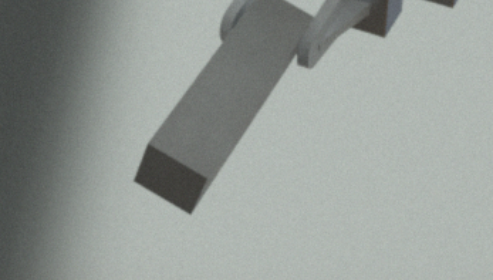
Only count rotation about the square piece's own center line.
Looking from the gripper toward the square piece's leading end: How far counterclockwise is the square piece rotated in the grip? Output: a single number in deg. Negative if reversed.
19

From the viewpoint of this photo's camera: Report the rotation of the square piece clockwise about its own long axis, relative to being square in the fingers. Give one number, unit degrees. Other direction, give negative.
19

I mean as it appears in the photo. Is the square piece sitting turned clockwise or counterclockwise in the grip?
clockwise

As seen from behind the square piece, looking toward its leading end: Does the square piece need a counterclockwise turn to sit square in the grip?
no
